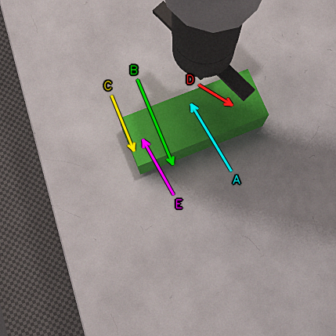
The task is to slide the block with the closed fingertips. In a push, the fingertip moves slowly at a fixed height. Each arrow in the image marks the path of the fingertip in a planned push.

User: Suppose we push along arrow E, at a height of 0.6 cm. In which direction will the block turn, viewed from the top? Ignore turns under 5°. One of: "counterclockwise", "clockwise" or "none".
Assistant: clockwise
